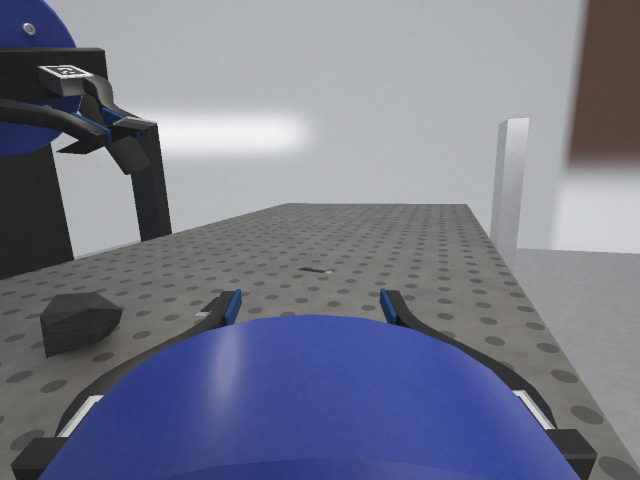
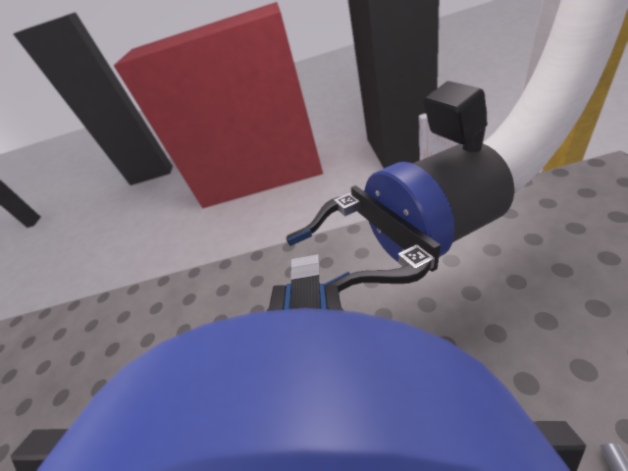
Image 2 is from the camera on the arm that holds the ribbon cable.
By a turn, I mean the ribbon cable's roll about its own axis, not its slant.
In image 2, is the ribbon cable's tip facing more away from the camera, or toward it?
away

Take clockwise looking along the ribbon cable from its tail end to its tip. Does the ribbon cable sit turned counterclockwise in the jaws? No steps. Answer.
yes
